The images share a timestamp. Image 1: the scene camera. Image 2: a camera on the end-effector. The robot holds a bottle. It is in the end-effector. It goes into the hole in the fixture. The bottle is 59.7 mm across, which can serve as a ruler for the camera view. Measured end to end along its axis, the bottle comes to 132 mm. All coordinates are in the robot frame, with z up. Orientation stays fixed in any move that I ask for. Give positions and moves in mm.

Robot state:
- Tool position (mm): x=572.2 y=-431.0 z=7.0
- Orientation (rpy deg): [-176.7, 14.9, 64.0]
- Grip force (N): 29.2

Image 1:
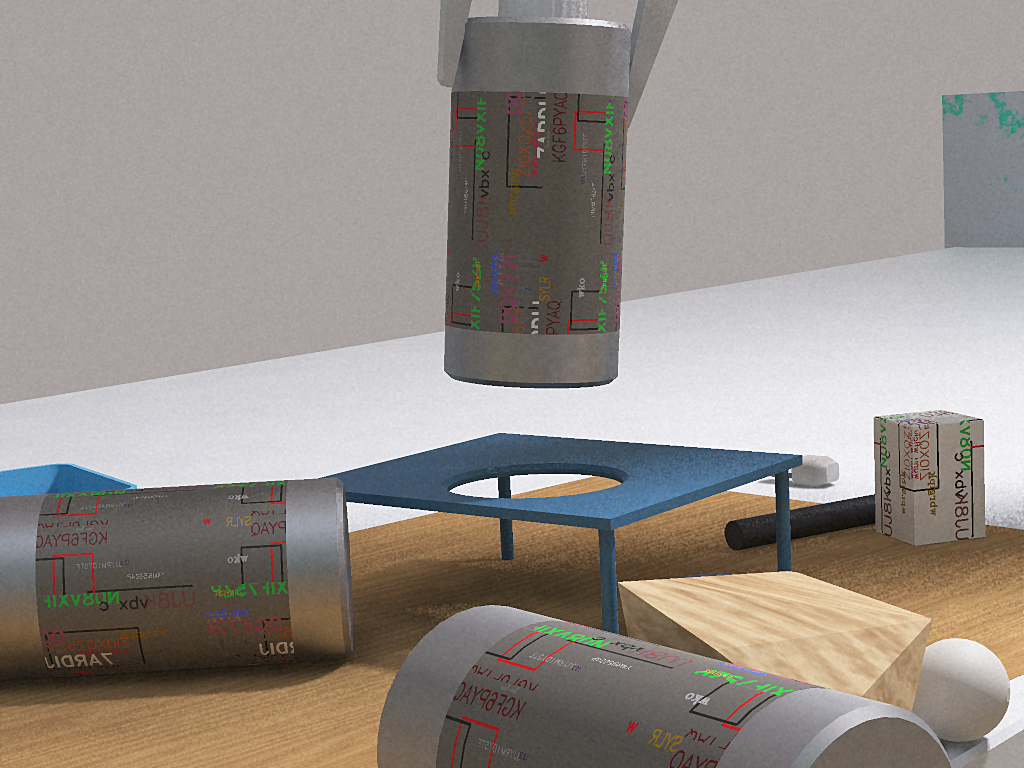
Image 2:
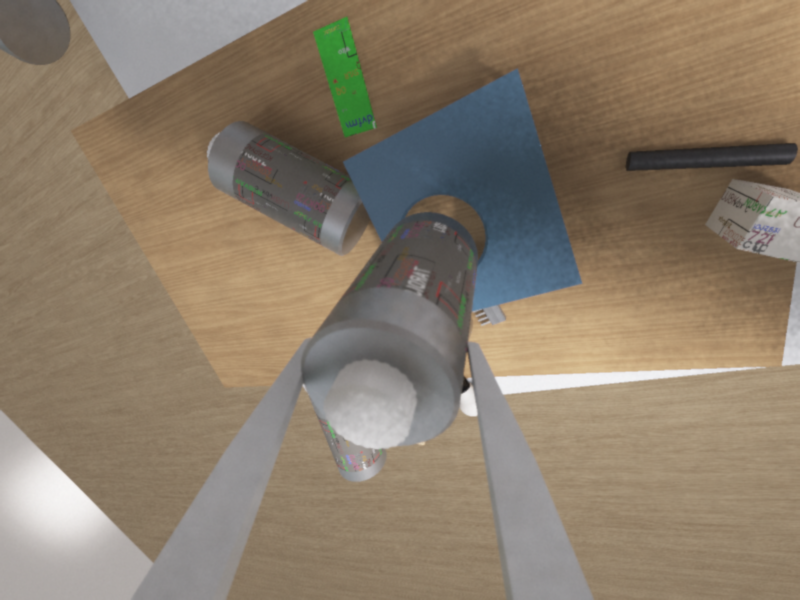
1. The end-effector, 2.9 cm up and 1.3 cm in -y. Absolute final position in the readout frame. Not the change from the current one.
x=572.2 y=-444.0 z=36.0
